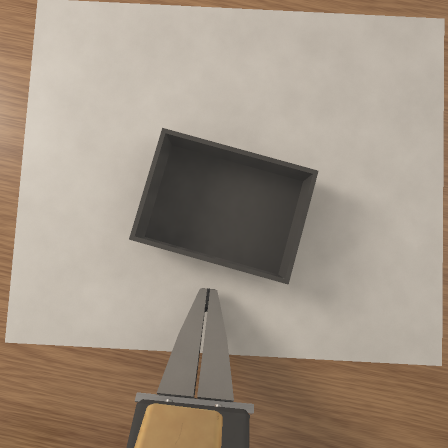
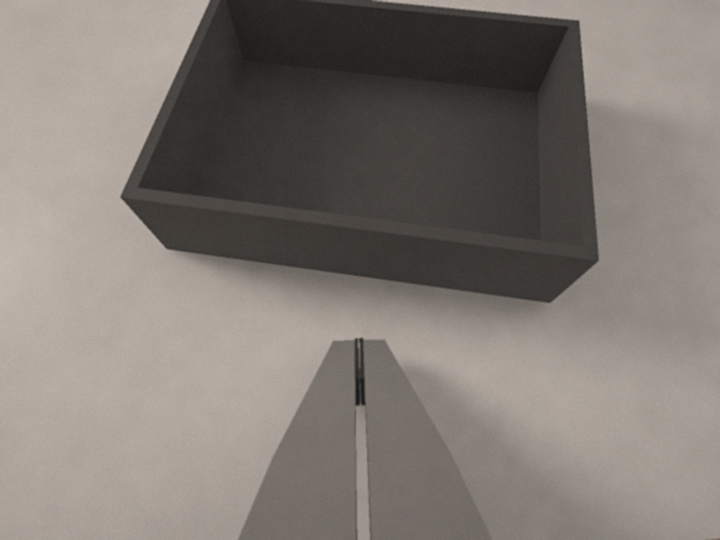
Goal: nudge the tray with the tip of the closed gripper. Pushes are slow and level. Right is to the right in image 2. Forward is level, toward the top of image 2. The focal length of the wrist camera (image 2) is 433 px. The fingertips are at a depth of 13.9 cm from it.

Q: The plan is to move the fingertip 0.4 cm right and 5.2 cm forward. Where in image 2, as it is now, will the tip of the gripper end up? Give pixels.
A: [369, 213]

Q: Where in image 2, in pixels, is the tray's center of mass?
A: [373, 145]

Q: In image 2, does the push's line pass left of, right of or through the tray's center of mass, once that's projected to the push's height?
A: Through it

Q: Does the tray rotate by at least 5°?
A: No

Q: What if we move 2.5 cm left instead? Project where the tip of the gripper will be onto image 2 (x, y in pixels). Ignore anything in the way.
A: [282, 350]

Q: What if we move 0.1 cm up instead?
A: [359, 349]
